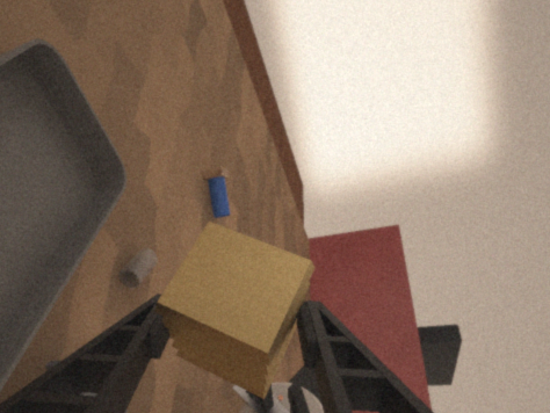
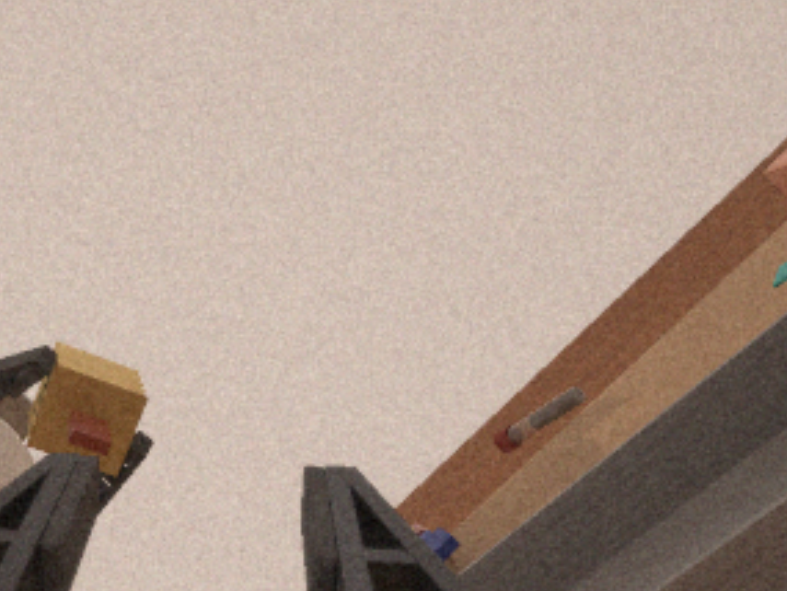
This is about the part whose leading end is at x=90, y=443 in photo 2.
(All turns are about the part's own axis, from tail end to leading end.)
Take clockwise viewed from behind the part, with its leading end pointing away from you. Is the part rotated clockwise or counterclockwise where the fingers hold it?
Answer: clockwise

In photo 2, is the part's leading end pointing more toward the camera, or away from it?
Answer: toward

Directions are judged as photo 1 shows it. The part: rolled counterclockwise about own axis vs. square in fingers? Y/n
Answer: no

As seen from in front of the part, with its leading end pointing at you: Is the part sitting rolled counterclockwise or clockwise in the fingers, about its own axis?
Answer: counterclockwise
